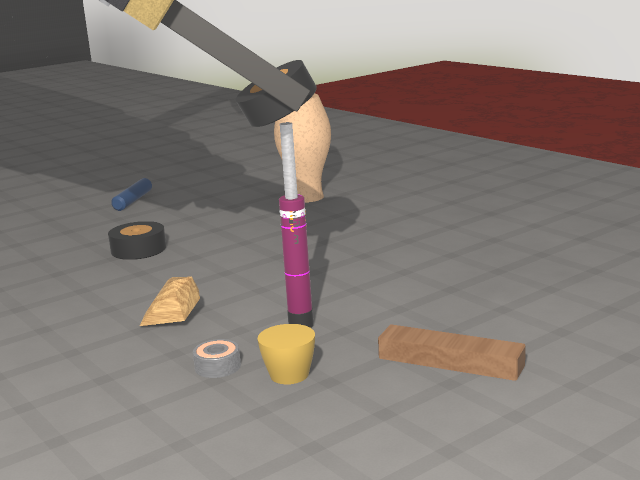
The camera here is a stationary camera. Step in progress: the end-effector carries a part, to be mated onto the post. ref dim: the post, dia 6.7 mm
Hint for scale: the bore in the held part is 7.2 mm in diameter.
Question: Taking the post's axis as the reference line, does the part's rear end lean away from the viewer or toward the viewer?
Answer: toward
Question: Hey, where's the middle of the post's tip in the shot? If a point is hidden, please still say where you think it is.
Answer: (285, 123)
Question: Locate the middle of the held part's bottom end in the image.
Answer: (283, 106)
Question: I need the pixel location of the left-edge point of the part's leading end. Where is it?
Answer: (251, 124)
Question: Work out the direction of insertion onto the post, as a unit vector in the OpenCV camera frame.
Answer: [0.06, 0.94, 0.34]
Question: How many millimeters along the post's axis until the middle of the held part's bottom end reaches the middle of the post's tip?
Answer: 9.4 mm
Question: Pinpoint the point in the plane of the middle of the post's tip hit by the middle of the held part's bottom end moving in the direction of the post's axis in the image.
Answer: (285, 124)
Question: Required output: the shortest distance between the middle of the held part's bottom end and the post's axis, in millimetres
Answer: 2.2
